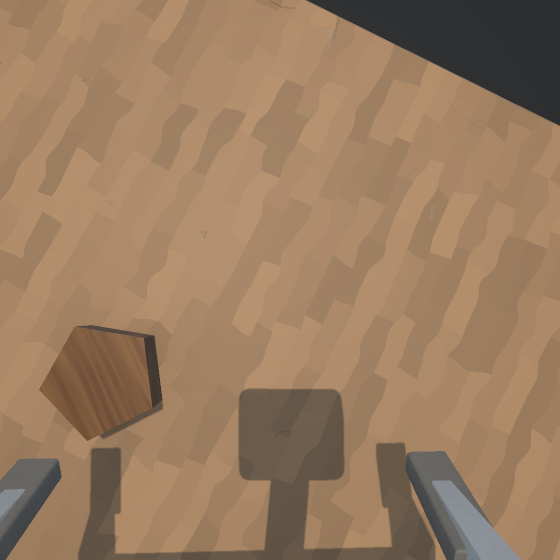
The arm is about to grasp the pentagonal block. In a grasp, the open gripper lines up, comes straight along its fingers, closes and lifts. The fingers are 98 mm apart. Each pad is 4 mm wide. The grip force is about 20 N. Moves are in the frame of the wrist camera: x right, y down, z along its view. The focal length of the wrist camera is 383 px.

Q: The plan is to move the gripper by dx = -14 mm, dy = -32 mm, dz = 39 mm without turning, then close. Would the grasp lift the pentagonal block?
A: No

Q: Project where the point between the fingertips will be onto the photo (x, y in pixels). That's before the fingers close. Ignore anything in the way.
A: (211, 332)

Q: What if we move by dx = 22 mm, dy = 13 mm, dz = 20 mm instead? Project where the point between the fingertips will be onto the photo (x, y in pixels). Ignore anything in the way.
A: (307, 473)

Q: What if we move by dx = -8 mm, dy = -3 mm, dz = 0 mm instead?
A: (206, 452)

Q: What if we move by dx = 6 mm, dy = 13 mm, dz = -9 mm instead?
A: (255, 531)

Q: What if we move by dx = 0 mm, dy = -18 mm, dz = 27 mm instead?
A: (244, 377)
